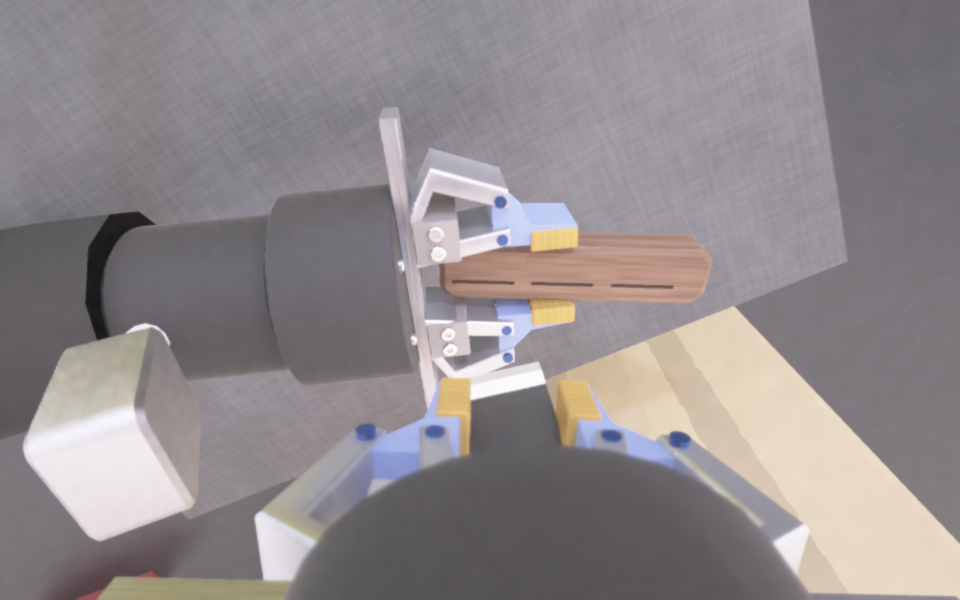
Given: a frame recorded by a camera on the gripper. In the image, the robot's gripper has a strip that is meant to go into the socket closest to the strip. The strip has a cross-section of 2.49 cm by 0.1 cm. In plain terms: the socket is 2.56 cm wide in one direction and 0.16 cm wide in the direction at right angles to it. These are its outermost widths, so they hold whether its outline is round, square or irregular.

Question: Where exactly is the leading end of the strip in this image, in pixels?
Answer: [499, 371]

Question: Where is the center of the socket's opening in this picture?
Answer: [482, 282]

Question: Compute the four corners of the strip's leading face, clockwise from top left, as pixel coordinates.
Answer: [460, 378], [538, 361], [538, 363], [461, 381]

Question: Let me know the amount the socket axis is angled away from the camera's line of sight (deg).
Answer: 30°

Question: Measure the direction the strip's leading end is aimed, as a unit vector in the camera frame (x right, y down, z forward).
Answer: [-0.11, -0.53, 0.84]

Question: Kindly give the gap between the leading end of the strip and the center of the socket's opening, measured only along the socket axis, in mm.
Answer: 58 mm

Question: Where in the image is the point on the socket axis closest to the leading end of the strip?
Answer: [481, 374]

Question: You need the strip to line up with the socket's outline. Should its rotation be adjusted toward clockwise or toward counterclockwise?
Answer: It should be adjusted toward clockwise.

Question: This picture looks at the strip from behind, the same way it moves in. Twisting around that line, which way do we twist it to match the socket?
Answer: Clockwise.

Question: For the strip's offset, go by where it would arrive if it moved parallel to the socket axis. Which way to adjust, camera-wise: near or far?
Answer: Far.

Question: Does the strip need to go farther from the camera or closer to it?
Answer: Farther from the camera, by 1 mm.

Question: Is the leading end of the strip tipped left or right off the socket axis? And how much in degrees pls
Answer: Left, 7°

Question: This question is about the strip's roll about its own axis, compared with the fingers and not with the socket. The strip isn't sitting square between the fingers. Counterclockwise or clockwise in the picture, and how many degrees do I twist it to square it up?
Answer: Clockwise, 13°

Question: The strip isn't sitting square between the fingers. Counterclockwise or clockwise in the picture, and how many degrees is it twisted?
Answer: Counterclockwise, 13°
